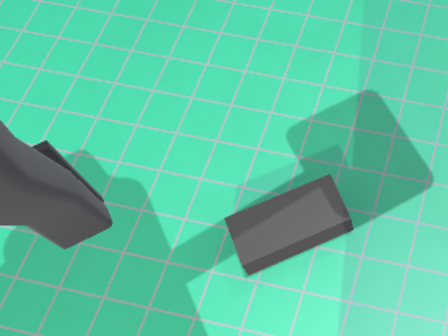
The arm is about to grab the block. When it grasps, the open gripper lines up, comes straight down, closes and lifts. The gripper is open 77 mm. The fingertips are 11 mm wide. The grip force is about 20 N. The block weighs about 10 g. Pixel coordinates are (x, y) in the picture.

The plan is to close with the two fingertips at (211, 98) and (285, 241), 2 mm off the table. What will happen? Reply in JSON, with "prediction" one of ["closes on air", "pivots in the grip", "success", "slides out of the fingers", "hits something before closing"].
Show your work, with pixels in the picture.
Way in: a finger hits the block at (294, 229).
Answer: {"prediction": "hits something before closing"}
